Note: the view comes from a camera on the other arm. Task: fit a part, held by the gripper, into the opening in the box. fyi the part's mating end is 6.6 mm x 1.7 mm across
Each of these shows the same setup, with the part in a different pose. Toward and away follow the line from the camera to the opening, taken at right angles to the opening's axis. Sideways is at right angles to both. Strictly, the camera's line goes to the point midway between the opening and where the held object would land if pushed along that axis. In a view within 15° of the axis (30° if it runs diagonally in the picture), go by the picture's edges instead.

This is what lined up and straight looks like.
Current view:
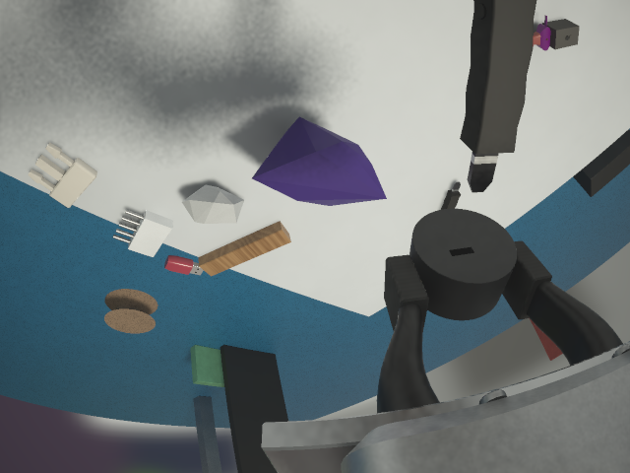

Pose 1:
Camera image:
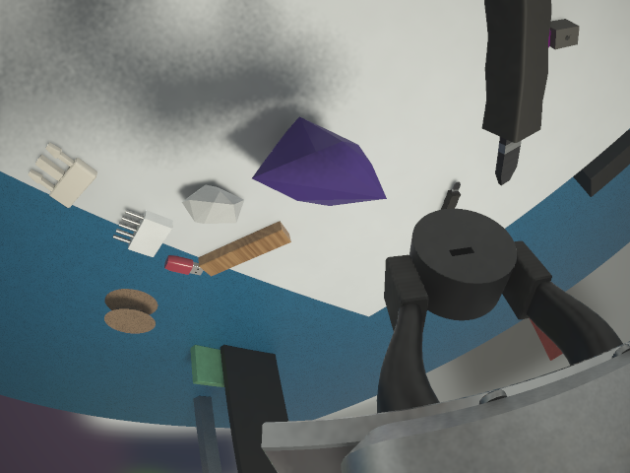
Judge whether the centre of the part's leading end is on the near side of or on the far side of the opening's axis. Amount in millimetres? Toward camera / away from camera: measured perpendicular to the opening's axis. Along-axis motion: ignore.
near side, 7 mm
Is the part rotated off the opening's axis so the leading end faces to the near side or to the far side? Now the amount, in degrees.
far side, 3.7°
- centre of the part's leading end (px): [504, 182]
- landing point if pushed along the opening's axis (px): [475, 273]

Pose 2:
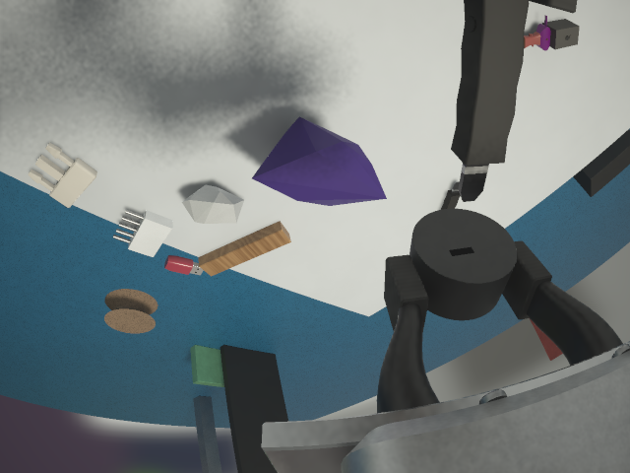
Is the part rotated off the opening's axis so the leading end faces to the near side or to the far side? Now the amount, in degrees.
0.0°
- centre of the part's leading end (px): [468, 200]
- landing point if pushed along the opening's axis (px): [455, 251]

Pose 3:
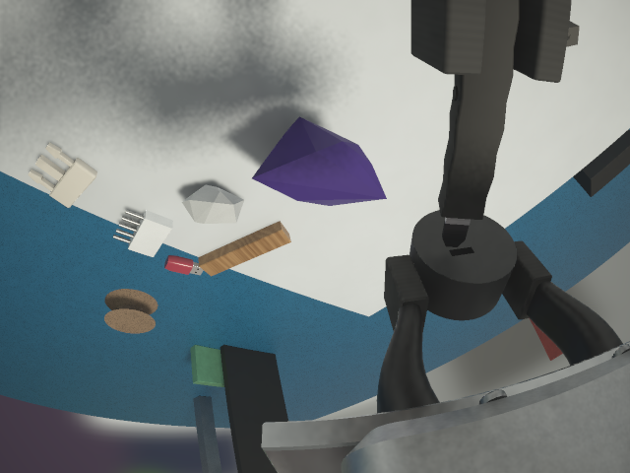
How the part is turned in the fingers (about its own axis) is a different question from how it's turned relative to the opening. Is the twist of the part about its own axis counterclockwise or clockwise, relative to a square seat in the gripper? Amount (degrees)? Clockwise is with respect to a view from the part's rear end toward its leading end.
clockwise, 15.5°
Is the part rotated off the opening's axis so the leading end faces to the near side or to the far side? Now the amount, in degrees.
0.0°
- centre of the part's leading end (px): [451, 246]
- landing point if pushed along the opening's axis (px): [449, 252]
